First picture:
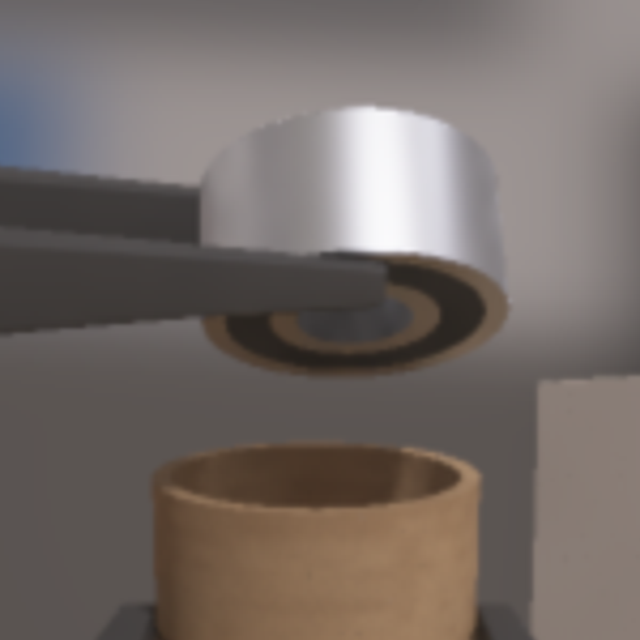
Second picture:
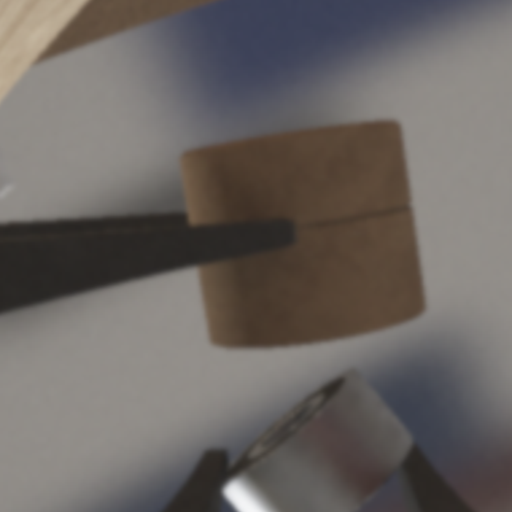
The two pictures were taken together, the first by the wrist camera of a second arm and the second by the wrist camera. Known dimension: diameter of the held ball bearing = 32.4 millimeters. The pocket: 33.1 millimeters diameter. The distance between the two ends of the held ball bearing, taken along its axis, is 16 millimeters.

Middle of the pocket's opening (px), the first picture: (315, 473)
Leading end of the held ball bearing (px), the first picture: (355, 319)
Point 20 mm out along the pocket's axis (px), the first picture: (315, 297)
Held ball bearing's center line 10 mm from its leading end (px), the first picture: (351, 235)
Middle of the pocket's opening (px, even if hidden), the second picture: (317, 322)
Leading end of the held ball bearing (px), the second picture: (285, 426)
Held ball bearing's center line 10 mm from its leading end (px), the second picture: (321, 468)
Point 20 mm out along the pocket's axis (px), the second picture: (335, 434)
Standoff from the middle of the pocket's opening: 18.5 mm
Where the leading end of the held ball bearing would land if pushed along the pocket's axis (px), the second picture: (269, 324)
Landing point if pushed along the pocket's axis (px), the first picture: (354, 491)
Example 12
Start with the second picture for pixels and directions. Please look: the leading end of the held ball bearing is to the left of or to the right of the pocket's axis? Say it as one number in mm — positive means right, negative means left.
-8.3
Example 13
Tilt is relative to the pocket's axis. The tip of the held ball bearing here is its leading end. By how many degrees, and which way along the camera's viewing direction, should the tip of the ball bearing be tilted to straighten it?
6° toward the camera
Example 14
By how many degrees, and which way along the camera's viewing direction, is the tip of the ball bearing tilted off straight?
6° away from the camera
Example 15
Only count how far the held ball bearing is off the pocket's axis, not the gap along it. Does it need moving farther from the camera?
No.
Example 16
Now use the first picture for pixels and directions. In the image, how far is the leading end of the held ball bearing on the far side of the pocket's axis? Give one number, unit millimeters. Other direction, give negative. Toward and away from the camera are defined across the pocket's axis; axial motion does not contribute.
-8.7
